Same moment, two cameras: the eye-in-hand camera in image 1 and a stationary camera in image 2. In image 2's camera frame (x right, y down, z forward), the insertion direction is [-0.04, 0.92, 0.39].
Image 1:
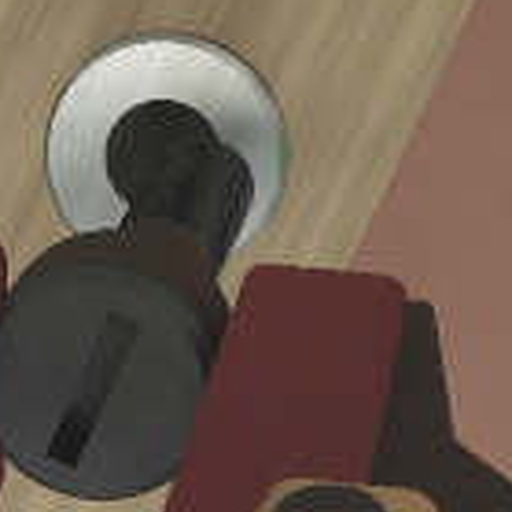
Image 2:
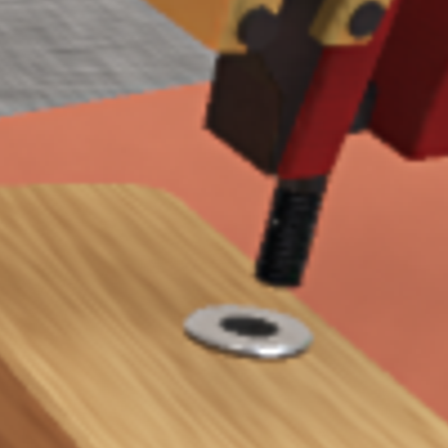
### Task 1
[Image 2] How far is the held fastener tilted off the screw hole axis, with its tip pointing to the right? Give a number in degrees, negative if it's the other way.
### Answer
-5
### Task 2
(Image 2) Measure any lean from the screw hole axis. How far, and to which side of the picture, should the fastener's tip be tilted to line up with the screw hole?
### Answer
5° to the right
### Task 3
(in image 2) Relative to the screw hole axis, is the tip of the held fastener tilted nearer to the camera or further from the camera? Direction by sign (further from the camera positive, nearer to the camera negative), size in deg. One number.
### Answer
3
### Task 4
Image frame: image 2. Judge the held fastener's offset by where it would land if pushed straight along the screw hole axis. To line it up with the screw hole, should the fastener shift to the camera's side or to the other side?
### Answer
the camera's side
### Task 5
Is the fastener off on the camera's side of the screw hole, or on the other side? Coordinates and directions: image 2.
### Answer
the other side
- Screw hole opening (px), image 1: (163, 158)
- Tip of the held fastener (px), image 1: (204, 185)
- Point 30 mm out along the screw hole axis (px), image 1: (9, 326)
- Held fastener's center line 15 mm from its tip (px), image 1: (145, 294)
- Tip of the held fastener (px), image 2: (277, 280)
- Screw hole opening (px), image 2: (249, 326)
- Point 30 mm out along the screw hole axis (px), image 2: (286, 78)
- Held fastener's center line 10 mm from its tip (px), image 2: (296, 201)
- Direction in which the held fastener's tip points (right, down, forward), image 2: [-0.10, 0.89, 0.45]
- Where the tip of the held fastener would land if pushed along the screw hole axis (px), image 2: (270, 321)
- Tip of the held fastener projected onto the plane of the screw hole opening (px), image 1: (223, 161)
